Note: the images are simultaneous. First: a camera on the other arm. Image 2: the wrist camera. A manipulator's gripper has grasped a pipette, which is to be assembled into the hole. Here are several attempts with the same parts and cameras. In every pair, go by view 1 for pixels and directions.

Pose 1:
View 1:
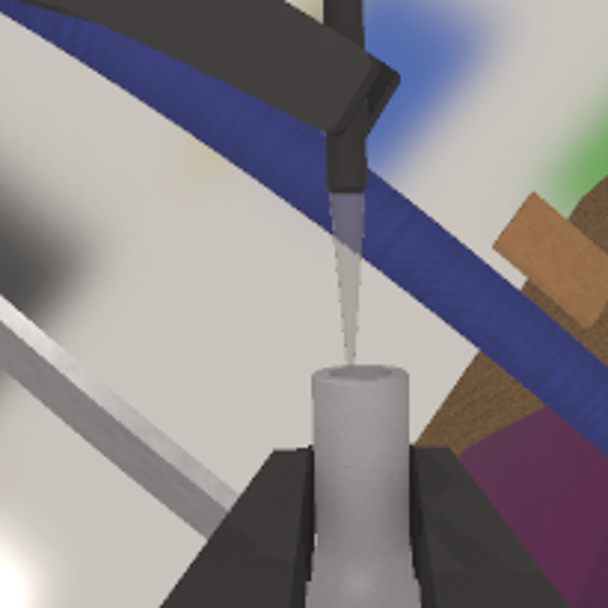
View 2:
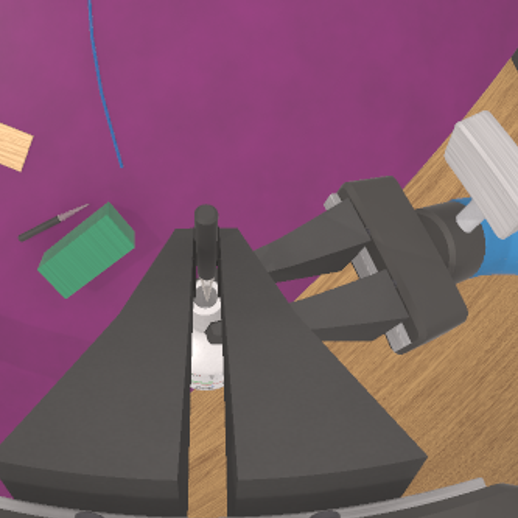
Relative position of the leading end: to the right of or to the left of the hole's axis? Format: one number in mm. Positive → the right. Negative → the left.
-1.7
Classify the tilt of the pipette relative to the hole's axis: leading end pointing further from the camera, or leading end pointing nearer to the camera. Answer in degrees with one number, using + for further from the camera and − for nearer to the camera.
0
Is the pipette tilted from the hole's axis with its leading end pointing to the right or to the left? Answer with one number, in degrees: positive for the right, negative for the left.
0
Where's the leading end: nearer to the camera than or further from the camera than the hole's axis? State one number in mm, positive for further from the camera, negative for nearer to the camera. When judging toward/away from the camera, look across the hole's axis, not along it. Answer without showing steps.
-0.4
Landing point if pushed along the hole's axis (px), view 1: [350, 373]

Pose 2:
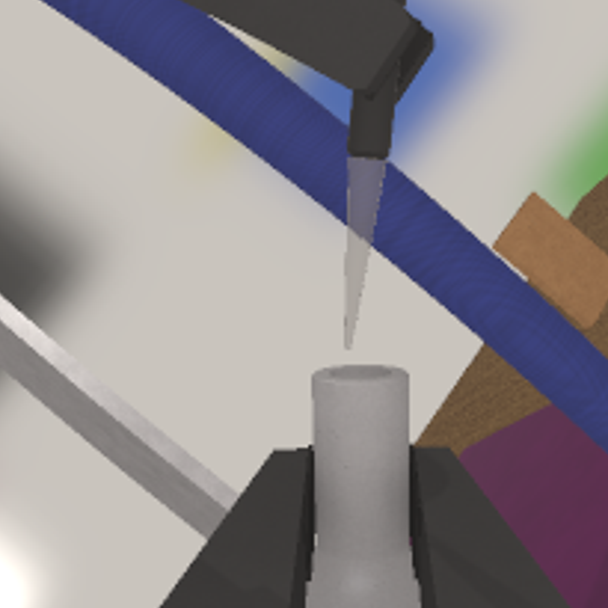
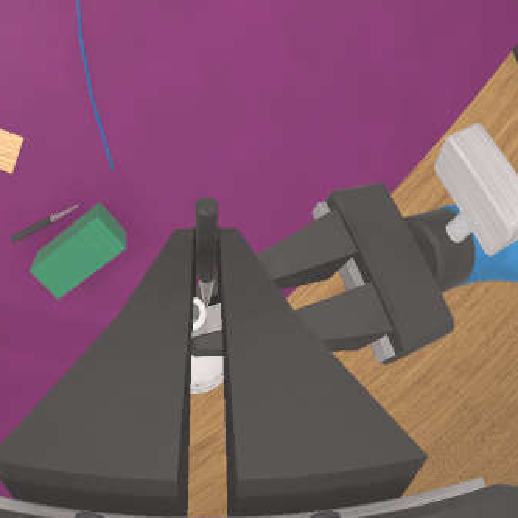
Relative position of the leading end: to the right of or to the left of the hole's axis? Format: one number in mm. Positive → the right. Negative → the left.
-2.0
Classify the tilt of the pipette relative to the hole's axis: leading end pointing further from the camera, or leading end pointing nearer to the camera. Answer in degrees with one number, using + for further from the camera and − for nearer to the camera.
3
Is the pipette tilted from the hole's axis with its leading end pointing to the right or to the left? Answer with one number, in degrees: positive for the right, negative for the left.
-7
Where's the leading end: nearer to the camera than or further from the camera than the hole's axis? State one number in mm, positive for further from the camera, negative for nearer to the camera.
-8.1
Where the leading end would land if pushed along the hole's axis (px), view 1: [348, 381]
